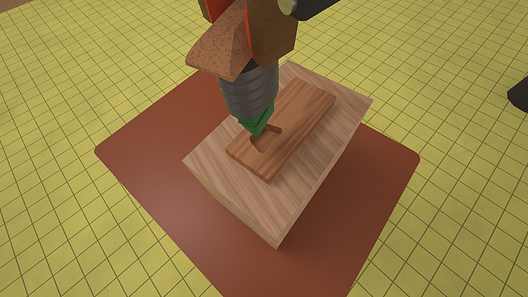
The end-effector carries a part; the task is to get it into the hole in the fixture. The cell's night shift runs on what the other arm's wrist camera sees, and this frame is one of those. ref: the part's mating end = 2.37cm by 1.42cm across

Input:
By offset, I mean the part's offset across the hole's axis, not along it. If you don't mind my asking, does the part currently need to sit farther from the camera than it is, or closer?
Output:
farther
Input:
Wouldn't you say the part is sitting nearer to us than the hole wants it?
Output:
Yes
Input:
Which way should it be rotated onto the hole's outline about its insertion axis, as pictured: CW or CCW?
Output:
CW
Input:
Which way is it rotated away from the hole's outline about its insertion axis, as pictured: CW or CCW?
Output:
CCW
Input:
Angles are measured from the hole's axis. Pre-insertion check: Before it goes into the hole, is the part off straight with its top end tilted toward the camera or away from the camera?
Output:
Its top end is tilted 3° toward the camera.
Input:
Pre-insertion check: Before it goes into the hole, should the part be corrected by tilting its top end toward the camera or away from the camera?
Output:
Its top end should be tilted 3° away from the camera.
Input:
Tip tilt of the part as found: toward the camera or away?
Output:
As found, the tip is tilted 3° away from the camera.
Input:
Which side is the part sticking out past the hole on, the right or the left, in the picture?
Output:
left
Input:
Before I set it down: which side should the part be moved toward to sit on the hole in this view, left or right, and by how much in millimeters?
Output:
Right, 4.2 millimeters
